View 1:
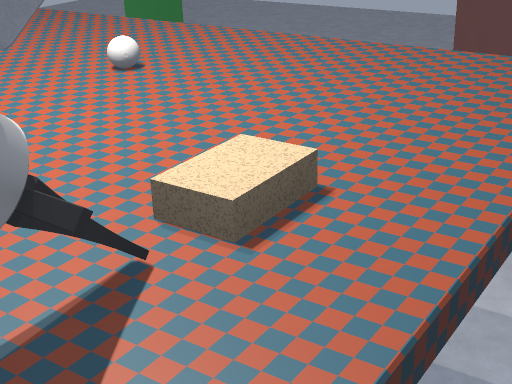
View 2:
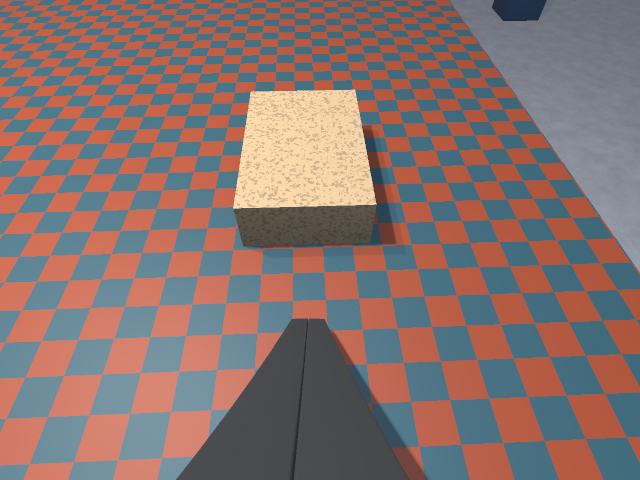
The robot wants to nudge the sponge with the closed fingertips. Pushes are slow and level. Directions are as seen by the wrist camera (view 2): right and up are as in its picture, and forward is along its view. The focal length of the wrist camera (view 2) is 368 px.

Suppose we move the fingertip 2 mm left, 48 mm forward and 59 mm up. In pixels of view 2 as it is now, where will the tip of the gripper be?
(306, 190)

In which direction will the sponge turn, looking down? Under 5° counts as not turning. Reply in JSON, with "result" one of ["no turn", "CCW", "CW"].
{"result": "no turn"}

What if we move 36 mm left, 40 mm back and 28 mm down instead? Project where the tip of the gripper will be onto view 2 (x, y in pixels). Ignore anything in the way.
(179, 453)

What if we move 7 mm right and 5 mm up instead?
(325, 311)

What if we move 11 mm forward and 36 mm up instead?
(309, 232)
